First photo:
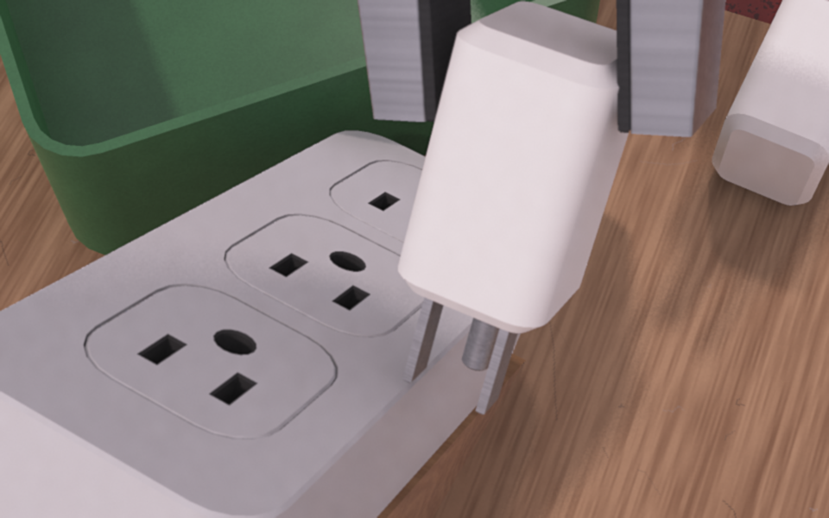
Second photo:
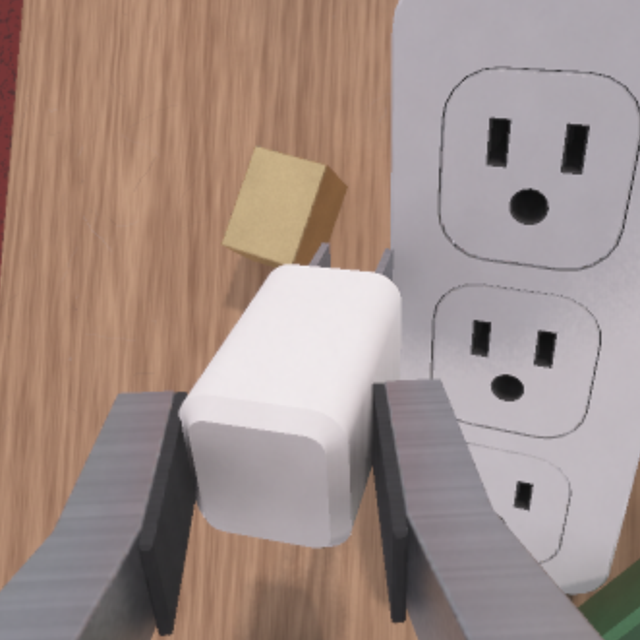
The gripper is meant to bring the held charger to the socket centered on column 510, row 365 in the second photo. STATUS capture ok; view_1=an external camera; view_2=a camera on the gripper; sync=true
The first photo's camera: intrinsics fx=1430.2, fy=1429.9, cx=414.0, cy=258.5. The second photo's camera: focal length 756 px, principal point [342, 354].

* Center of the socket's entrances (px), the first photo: [333, 271]
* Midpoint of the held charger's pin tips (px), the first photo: [461, 378]
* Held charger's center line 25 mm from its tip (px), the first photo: [501, 240]
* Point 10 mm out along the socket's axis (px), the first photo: [349, 223]
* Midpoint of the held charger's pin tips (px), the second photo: [358, 282]
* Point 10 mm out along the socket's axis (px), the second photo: [501, 394]
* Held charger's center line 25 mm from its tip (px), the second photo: [325, 351]
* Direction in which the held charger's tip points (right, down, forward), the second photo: [0.25, -0.56, 0.79]
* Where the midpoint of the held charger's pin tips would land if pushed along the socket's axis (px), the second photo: [361, 277]
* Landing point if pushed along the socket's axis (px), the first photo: [457, 388]
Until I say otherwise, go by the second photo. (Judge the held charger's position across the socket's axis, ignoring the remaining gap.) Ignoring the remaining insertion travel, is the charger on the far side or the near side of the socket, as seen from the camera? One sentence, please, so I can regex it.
It is on the near side.
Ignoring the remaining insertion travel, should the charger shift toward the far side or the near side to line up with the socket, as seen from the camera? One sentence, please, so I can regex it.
It should shift toward the far side.
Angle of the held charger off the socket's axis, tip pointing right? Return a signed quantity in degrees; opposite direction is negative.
-5.1
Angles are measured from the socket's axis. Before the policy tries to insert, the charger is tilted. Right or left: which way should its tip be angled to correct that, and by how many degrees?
Right, 5.1 degrees
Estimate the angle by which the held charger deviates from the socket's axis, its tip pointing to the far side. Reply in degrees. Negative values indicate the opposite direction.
1.6
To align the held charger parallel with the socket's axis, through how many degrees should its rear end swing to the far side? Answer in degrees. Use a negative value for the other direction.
1.6
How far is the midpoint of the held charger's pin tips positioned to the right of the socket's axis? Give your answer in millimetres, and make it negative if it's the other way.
-34.7
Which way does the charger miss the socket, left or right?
left
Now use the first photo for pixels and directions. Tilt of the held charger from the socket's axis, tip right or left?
Right
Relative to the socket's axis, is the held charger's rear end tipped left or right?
Left
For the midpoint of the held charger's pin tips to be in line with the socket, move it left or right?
Left
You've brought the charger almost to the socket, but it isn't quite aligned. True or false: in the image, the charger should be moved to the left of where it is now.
True
